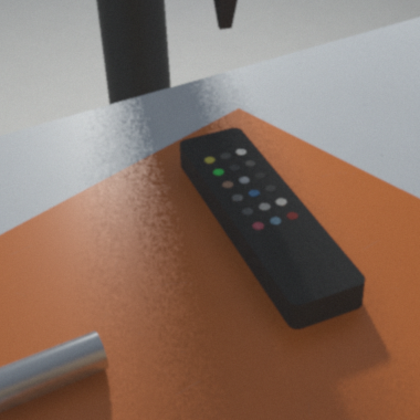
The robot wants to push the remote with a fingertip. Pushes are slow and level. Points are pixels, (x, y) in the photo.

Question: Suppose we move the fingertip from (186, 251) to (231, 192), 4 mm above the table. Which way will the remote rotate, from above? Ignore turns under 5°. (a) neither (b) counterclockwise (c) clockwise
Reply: c
